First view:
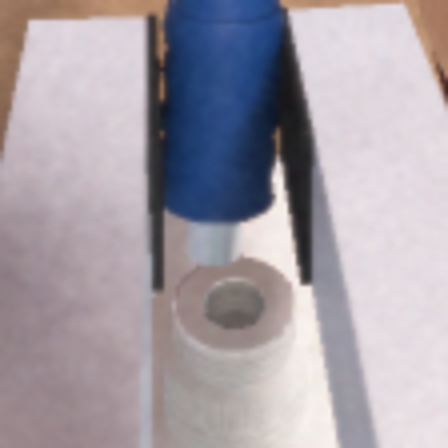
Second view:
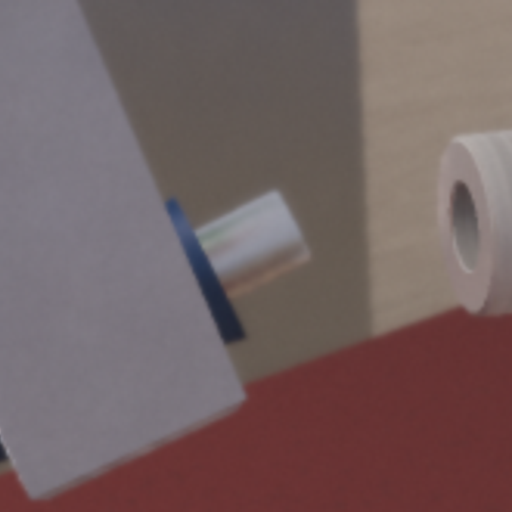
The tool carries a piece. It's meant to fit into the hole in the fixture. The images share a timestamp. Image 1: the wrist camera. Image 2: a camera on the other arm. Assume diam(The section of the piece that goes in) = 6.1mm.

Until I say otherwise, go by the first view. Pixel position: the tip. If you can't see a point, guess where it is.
[213, 252]

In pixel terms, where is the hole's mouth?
[234, 303]

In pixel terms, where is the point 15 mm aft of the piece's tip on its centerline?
[219, 131]

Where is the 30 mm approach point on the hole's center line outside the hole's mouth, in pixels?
[232, 144]

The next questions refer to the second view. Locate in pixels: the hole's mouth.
[463, 227]

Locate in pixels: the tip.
[294, 224]

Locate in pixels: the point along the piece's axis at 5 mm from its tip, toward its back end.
[236, 254]

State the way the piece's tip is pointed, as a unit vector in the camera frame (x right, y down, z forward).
[0.89, -0.46, 0.04]

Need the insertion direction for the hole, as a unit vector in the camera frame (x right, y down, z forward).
[0.95, -0.13, 0.27]

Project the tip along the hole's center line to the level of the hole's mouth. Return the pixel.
[472, 204]

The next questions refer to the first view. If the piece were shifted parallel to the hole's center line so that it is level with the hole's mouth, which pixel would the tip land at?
[216, 321]

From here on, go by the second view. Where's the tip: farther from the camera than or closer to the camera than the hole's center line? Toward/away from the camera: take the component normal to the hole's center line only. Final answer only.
closer

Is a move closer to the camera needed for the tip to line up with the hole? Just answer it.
no

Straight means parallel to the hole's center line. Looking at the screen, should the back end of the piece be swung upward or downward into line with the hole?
upward

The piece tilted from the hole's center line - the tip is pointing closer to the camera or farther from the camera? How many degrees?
11 degrees closer

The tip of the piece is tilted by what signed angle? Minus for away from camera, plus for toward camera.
+11°

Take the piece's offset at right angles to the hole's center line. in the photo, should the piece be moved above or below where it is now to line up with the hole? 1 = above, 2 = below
2
